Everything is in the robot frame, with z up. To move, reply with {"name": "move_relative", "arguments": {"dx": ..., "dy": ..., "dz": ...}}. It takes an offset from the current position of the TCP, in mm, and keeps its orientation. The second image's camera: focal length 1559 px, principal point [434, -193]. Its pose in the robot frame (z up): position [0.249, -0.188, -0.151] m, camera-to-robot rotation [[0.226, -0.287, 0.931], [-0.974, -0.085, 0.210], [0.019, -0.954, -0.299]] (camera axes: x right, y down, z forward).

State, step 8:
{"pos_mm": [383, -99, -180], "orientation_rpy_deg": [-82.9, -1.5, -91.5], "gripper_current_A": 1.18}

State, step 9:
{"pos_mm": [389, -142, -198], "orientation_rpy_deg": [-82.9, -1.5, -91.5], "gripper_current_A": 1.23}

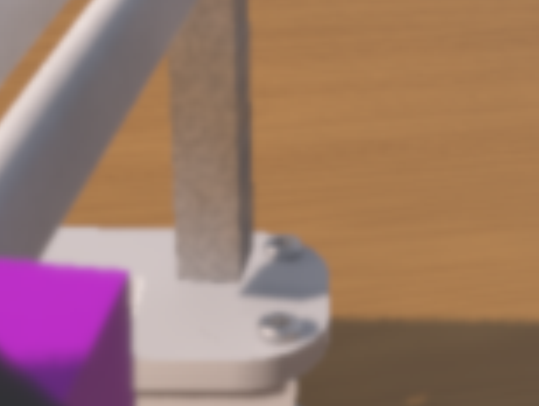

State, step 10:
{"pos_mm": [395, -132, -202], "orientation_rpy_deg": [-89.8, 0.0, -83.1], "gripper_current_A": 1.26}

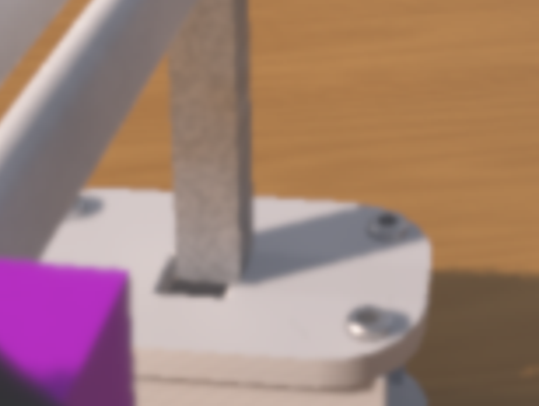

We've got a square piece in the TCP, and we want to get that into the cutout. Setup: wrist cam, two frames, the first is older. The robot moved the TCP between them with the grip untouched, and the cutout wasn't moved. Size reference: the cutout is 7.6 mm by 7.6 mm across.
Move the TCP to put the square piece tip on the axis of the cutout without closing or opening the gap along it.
{"name": "move_relative", "arguments": {"dx": -2, "dy": 2, "dz": 0}}

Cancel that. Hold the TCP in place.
{"name": "move_relative", "arguments": {"dx": 0, "dy": 0, "dz": 0}}
